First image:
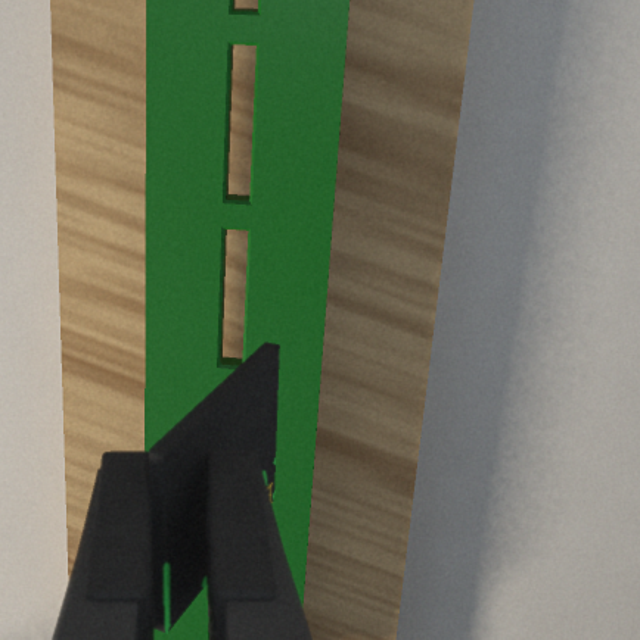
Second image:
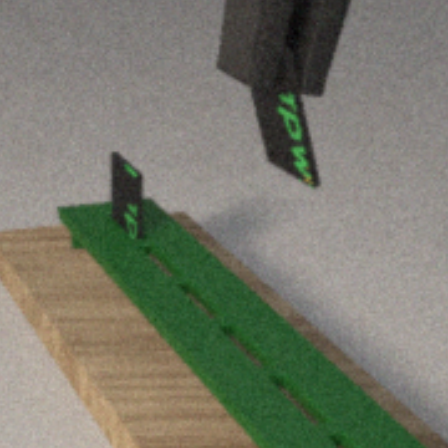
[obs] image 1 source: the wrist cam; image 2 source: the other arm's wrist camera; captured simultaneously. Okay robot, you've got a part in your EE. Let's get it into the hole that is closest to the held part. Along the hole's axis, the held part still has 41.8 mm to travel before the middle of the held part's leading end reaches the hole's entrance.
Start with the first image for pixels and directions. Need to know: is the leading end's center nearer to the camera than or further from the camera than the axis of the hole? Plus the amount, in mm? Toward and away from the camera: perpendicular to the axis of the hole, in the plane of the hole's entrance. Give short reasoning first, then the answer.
The first image: leading end at (270, 422), hole at (233, 300)
The second image: leading end at (293, 173), hole at (245, 344)
Let g be the gap along the axis, d the offset away from the first image's camera, and s the offset to the right in the first image
s ≈ 9.9 mm
In the first image it looks 14.5 mm out along the axis: 0.41 g + 0.91 d - 0.06 s = 14.5
In the second image it looks 40.1 mm out along the axis: 0.91 g - 0.4 d + 0.1 s = 40.1
Solving: g = 42.0 mm, d = -2.3 mm
=> 2.3 mm nearer

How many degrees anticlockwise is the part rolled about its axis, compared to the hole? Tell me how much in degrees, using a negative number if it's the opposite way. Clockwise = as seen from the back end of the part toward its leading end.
1

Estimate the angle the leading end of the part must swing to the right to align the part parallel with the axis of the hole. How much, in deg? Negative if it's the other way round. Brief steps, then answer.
Leading end at (270, 422)
30 mm back along its center line: (166, 536)
If it were straight, that would be at (246, 556)
The difference has a component of 82.7 px to the left
At about 8.95 px/mm, that's 82.7 / 8.95 = 9.2 mm
Its back end leans asin(9.2 / 30) = 18° that way, so its leading end points to the right
=> -18
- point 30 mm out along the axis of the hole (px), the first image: (208, 380)
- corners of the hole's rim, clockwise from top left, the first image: (224, 230), (247, 231), (241, 367), (219, 365)
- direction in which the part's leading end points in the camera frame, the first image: [0.49, -0.33, 0.81]
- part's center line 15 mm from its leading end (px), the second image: (279, 112)
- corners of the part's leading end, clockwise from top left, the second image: (267, 162), (275, 158), (321, 185), (313, 189)
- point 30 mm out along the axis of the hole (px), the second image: (252, 227)
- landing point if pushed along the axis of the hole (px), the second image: (281, 337)
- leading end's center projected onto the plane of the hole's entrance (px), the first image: (292, 301)
